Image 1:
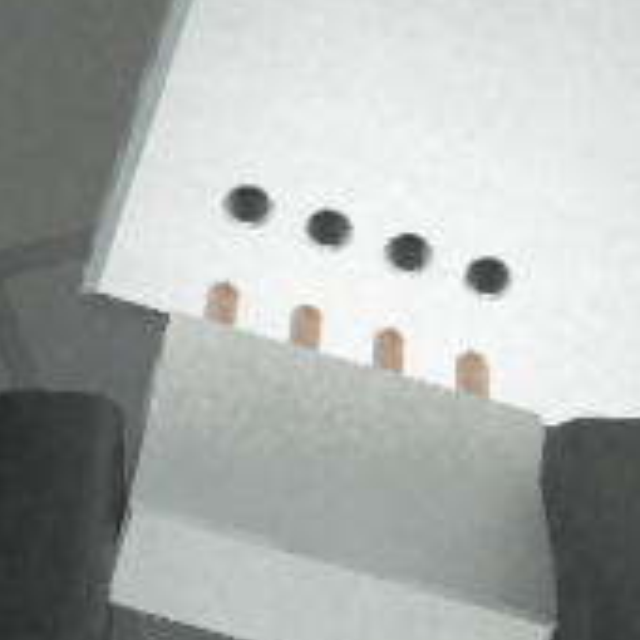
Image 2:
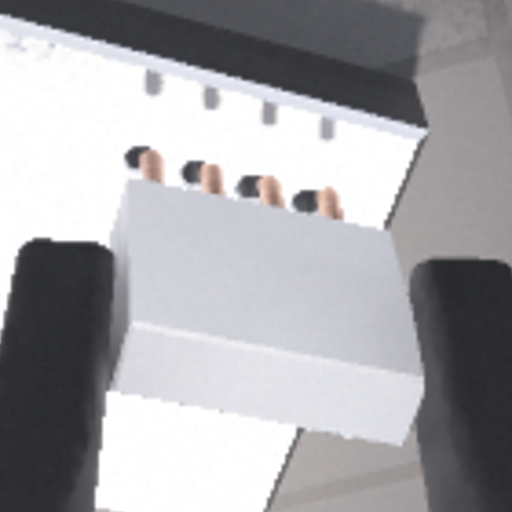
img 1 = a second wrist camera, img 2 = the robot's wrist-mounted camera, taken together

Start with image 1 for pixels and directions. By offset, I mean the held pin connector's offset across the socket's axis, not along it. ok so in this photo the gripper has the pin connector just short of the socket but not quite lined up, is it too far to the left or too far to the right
too far to the left

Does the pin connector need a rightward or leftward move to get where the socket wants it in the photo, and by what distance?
Rightward, 1 mm

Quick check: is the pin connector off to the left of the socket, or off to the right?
It's off to the left.

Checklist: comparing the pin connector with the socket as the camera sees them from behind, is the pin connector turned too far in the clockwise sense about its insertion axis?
No

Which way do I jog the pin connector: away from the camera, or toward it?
toward

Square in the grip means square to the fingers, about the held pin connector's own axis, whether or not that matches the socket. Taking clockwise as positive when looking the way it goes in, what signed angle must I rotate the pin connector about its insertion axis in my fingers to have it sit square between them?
-13°

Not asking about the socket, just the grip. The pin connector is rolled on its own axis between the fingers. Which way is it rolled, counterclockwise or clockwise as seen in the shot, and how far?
Clockwise, 13°

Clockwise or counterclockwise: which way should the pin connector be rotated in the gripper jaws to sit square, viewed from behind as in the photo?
Counterclockwise

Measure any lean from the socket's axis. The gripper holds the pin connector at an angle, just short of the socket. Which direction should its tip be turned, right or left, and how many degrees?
Left, 2 degrees

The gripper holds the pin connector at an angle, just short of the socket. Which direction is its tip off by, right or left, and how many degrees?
Right, 2 degrees

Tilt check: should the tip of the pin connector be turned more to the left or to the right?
left
